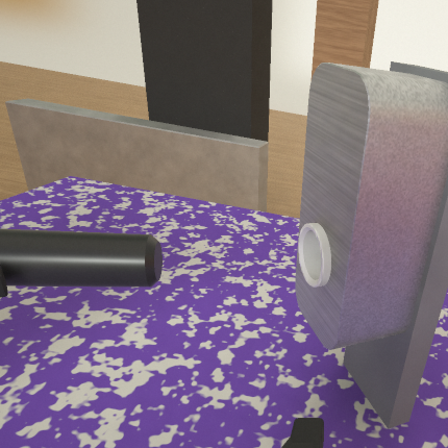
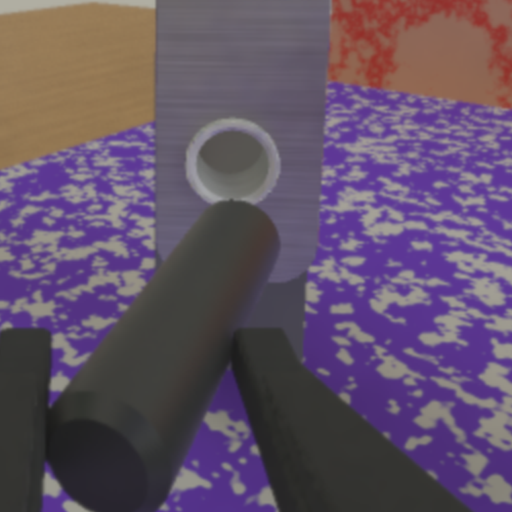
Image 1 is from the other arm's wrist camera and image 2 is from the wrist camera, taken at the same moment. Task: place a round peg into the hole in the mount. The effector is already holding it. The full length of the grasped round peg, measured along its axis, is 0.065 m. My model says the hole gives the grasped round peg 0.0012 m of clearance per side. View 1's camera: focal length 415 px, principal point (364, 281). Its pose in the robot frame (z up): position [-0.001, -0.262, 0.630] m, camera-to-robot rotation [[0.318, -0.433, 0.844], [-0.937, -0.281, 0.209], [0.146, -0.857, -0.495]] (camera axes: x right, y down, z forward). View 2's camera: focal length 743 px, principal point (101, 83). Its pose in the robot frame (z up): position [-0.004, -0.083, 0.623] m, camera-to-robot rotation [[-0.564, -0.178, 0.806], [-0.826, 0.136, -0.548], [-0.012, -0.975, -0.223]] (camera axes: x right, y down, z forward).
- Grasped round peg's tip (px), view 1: (158, 261)
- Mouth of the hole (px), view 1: (309, 255)
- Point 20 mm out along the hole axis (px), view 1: (255, 261)
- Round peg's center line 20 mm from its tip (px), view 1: (82, 259)
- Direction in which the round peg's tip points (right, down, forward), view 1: [0.96, 0.01, 0.27]
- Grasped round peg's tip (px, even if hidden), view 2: (239, 235)
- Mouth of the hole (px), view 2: (232, 166)
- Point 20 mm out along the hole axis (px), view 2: (235, 196)
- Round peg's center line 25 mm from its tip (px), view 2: (201, 298)
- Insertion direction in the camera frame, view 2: [0.14, -0.22, 0.97]
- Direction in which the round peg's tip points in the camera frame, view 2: [0.40, -0.21, 0.89]
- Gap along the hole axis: 4.9 cm
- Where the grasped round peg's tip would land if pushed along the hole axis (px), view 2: (231, 152)
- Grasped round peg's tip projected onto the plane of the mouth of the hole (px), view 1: (309, 246)
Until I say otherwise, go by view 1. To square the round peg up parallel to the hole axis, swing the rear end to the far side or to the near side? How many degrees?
Near side, 13.9 degrees
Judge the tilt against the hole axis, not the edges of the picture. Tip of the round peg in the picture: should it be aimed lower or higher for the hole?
higher
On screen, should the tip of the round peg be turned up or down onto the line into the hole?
up
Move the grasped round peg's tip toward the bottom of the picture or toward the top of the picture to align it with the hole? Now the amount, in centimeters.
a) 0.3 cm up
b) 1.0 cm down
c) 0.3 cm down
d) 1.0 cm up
c
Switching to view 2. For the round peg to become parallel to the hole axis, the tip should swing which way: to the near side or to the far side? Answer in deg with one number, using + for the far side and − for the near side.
-2.1
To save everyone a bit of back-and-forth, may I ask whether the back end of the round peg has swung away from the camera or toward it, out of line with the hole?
Toward
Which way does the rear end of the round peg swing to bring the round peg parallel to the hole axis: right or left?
Right
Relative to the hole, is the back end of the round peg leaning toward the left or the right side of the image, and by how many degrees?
Toward the left side, 15.7 degrees
